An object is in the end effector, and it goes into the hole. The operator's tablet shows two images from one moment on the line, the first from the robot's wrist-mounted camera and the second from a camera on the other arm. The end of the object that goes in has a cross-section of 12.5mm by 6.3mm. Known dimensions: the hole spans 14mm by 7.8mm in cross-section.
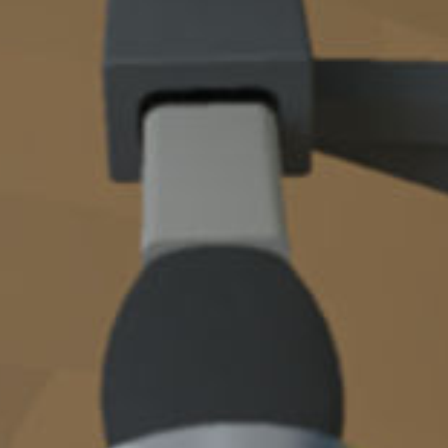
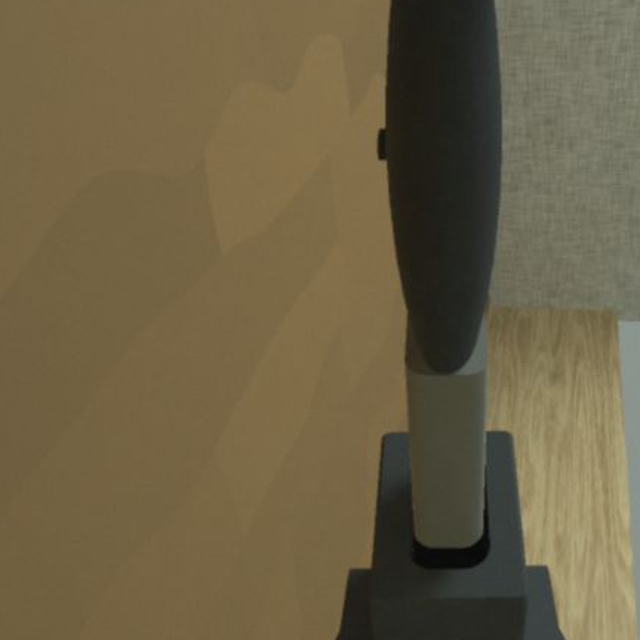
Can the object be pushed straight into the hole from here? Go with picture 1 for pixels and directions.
Yes. It's lined up and straight, so push it straight in.
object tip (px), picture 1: (209, 131)
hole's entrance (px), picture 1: (209, 122)
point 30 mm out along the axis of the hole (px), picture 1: (219, 320)
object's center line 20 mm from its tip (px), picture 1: (216, 258)
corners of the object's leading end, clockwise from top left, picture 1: (147, 107), (271, 103), (271, 155), (149, 159)
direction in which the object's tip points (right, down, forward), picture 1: [-0.04, -0.52, 0.85]
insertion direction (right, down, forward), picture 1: [-0.04, -0.52, 0.85]
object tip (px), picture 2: (448, 494)
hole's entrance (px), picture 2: (448, 506)
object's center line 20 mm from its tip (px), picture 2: (446, 335)
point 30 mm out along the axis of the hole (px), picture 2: (445, 250)
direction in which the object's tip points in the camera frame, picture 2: [0.00, 0.79, 0.61]
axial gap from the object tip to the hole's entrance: 0.18 cm
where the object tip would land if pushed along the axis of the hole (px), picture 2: (448, 506)
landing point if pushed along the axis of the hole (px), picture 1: (209, 121)
